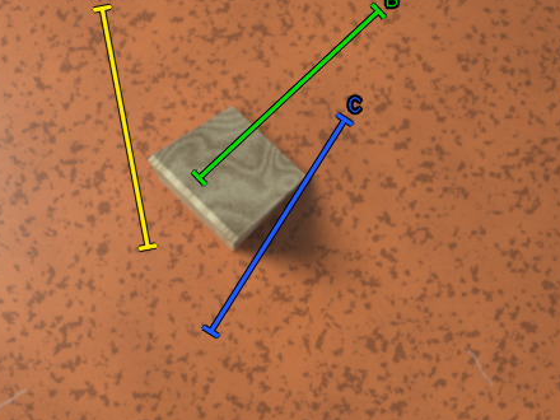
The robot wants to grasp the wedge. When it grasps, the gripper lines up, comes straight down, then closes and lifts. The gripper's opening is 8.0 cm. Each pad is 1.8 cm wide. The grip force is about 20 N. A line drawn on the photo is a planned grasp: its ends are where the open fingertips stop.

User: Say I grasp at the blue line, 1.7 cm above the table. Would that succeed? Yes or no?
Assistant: No
